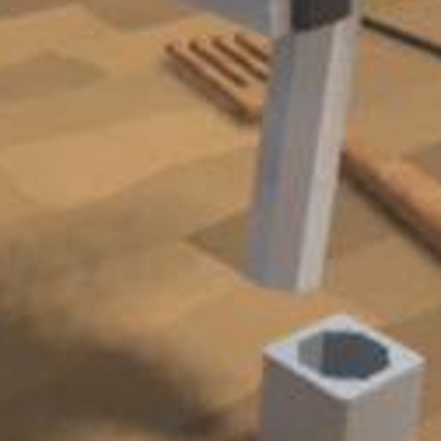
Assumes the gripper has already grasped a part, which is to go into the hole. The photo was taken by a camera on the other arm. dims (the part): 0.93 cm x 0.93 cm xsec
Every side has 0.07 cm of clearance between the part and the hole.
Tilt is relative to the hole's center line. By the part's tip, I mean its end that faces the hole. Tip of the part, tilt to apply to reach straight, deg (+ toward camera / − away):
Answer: -4°

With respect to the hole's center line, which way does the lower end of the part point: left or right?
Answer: Left

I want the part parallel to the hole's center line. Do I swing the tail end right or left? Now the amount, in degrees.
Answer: Left, 3 degrees

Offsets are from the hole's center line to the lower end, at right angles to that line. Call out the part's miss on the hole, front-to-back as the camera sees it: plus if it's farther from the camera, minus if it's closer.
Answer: +6.9 mm

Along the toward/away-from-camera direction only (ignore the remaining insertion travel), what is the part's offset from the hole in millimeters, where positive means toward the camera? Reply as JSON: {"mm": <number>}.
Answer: {"mm": -6.9}

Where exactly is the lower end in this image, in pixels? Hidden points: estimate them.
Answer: (281, 273)

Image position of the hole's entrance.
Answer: (343, 354)

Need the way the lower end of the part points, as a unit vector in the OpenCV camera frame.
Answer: [-0.10, 0.88, 0.46]

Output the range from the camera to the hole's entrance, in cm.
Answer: 16.4 cm

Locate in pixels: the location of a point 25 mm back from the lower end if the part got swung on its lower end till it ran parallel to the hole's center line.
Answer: (296, 75)

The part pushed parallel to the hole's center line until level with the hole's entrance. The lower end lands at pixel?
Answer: (277, 318)
